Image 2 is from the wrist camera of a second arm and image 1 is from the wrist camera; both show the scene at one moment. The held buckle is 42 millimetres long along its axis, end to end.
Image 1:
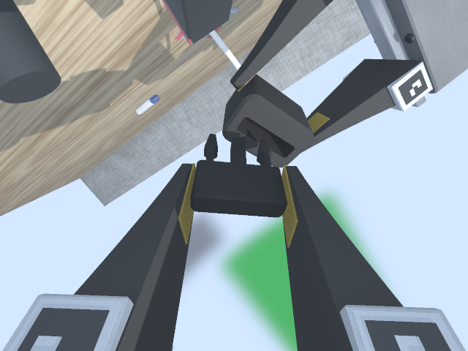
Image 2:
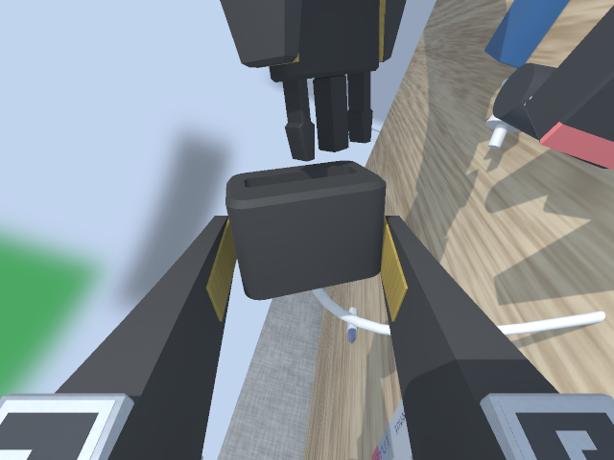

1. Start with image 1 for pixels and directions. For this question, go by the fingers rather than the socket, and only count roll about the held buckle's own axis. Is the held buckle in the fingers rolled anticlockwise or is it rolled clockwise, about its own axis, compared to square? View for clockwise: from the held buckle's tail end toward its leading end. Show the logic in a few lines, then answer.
Across its leading end, its midline runs from (209, 139) to (265, 145)
Square in the fingers, that would run from (209, 142) to (265, 142)
So it's rolled about 7° clockwise
So: clockwise

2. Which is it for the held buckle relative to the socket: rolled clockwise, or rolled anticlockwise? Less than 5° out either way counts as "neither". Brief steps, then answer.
Across its leading end, its midline runs from (209, 139) to (265, 145)
Matched to the socket, that would run from (212, 129) to (259, 154)
So it's rolled about 26° anticlockwise
So: anticlockwise

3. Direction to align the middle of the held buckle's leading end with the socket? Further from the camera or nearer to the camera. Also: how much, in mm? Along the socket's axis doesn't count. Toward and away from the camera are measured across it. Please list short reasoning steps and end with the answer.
Image 1: leading end at (237, 142), socket at (266, 138)
Image 2: leading end at (333, 149), socket at (300, 175)
Let g be the gap along the axis, d the offset away from image 1's camera, and s the offset to the right in image 1
s ≈ -15.5 mm
In image 1 it looks -0.5 mm out along the axis: 0.55 g + 0.83 d + 0.1 s = -0.5
In image 2 it looks 7.7 mm out along the axis: 0.96 g + 0.18 d - 0.21 s = 7.7
Solving: g = 5.0 mm, d = -2.1 mm
So: further, 2.1 mm

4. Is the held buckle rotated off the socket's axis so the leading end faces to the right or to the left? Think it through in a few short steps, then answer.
Leading end at (237, 142)
30 mm back along its center line: (238, 184)
If it were straight, that would be at (236, 183)
The difference has a component of 2.1 px to the right
At about 2.37 px/mm, that's 2.1 / 2.37 = 0.9 mm
Its tail end leans asin(0.9 / 30) = 2° that way, so its leading end points to the left
So: left

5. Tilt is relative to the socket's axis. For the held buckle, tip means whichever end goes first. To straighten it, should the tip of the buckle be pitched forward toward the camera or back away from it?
The tip should be pitched back away from the camera.
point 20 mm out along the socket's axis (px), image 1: (270, 162)
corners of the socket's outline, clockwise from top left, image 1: (245, 115), (296, 147), (285, 158), (235, 129)
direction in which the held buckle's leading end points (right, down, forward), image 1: [0.00, -0.69, 0.72]
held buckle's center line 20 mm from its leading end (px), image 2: (329, 82)
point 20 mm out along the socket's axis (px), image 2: (295, 104)
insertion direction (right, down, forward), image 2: [0.07, 0.89, 0.45]
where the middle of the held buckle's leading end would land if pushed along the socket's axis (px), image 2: (334, 164)
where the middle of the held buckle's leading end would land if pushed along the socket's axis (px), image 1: (237, 137)

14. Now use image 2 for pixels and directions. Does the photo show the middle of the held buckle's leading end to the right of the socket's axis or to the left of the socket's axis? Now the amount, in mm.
right, 10.9 mm

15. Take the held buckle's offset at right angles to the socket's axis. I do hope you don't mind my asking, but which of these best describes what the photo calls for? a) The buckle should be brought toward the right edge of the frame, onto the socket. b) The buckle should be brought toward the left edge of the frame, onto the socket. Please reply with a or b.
b
